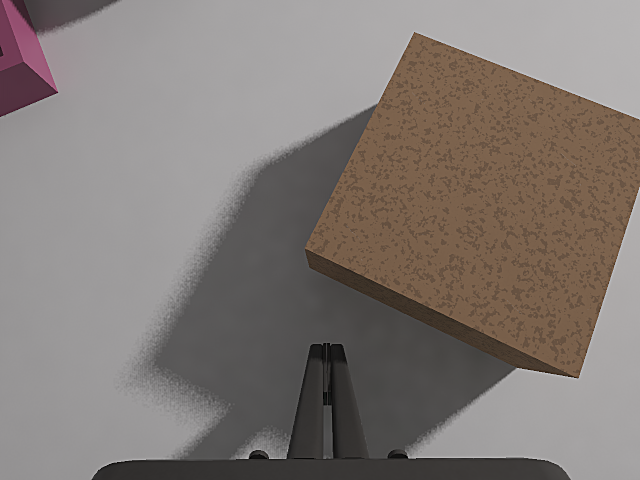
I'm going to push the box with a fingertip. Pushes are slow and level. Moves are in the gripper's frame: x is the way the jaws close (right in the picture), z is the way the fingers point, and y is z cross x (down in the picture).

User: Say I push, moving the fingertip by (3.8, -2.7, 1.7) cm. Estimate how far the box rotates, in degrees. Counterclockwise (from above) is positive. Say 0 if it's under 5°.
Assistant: 0
